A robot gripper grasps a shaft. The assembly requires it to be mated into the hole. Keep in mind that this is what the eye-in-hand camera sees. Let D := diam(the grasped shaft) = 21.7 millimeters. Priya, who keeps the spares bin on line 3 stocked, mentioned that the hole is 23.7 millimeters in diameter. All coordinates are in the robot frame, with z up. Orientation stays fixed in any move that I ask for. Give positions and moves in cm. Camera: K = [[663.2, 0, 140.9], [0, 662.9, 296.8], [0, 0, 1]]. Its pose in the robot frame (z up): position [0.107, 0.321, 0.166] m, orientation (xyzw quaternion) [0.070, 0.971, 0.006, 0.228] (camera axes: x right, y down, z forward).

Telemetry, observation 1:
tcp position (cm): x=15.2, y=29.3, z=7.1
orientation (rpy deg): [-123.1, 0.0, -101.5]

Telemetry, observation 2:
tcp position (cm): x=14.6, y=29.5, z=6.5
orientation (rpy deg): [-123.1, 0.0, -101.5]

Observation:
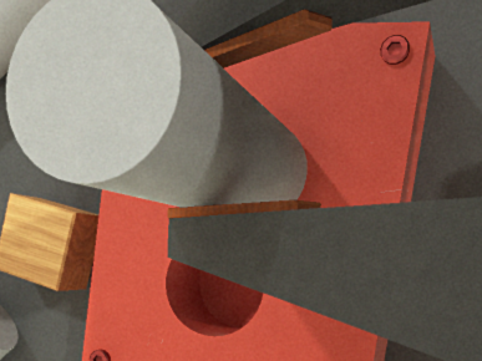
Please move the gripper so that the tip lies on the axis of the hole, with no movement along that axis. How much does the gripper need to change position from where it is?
x=1.4, y=2.2, z=0.0

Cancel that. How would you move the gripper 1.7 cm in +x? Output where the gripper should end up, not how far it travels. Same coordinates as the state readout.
x=16.3, y=29.5, z=6.5

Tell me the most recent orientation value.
[-123.1, 0.0, -101.5]
